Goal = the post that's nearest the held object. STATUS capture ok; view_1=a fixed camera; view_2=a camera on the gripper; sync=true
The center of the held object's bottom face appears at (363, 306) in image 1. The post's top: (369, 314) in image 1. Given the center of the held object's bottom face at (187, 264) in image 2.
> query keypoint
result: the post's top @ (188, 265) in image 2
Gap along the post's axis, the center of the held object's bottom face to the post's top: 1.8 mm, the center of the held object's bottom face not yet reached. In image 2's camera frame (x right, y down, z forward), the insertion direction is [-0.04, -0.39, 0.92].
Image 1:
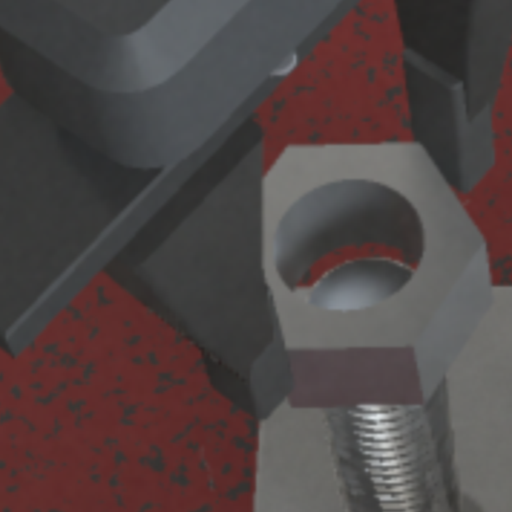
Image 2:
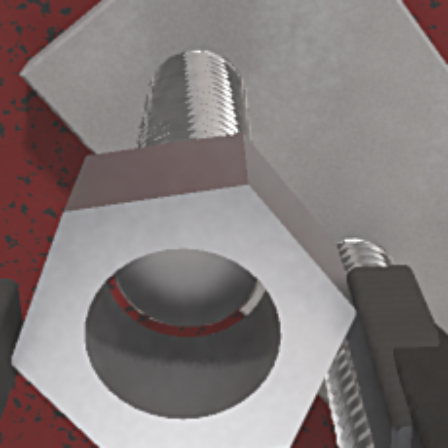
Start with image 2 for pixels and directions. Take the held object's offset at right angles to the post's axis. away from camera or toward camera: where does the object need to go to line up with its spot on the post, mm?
away from camera, 1 mm
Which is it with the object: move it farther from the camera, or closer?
Move it farther from the camera, 1 mm.
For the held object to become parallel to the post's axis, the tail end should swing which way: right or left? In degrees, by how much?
0°
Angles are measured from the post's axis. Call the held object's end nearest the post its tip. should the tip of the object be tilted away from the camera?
no
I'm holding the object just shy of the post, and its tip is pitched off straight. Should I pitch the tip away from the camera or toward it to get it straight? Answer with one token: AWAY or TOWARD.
TOWARD
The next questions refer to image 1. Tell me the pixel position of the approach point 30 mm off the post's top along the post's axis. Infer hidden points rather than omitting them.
(353, 225)
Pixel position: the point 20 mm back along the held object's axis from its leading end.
(349, 244)
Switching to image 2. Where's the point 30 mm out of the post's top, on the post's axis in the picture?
(181, 387)
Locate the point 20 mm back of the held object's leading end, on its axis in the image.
(183, 335)
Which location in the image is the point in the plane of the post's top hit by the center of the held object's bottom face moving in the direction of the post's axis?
(187, 258)
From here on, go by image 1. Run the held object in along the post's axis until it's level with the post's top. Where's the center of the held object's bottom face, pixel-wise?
(364, 311)
